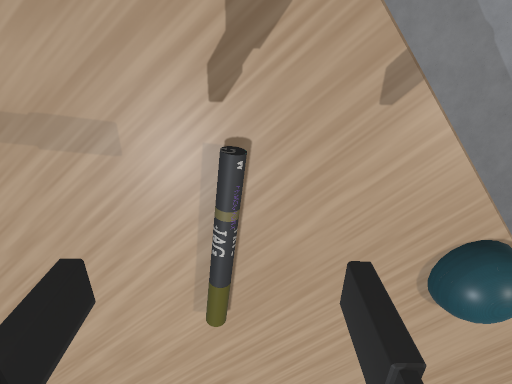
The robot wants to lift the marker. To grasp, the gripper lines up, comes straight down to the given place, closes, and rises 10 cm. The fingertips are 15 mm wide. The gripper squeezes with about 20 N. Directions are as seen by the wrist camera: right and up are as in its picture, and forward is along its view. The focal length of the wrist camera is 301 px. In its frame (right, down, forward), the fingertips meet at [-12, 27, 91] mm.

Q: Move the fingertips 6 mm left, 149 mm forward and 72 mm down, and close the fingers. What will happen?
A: It's held firmly, and lifts cleanly.

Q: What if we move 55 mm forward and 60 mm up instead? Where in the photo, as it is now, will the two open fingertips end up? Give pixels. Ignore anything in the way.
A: [153, 122] and [310, 125]

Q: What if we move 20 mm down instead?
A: [90, 346] and [342, 347]

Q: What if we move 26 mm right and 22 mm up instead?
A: [178, 206] and [429, 209]
